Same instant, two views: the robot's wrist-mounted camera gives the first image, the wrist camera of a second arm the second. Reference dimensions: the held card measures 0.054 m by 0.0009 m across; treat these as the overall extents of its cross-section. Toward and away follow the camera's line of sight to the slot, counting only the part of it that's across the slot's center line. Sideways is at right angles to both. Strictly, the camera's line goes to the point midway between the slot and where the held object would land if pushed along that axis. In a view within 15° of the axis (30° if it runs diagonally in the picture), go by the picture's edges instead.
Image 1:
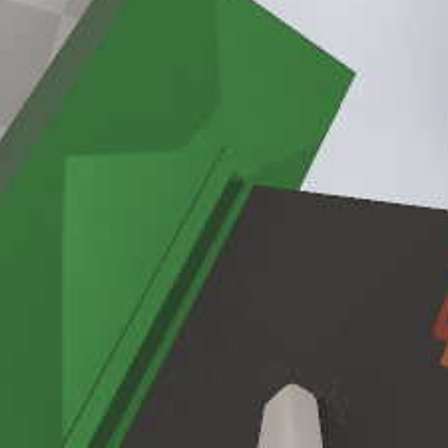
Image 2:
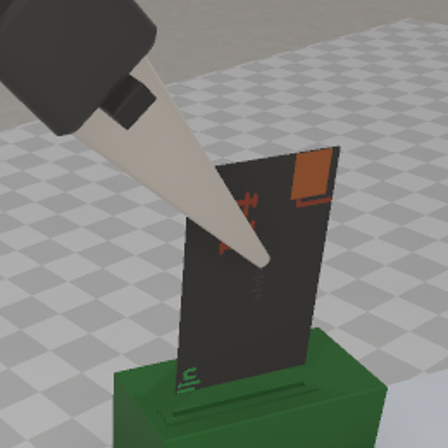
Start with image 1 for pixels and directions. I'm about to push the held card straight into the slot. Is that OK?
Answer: Yes. It's lined up and straight, so push it straight in.
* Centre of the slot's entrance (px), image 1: x=159, y=329
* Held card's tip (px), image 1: x=176, y=340
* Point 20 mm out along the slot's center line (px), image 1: x=199, y=353
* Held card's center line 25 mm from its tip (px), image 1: x=233, y=374
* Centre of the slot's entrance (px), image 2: x=239, y=398
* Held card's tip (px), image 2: x=241, y=378
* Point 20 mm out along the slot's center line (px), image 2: x=244, y=354
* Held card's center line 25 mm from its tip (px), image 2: x=247, y=321
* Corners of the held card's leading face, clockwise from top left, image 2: x=178, y=392, x=300, y=364, x=301, y=365, x=179, y=394
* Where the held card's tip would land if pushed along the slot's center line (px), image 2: x=239, y=398
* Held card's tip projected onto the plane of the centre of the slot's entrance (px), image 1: x=159, y=330
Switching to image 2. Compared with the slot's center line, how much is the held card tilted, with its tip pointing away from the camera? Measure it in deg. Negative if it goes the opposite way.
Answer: 0
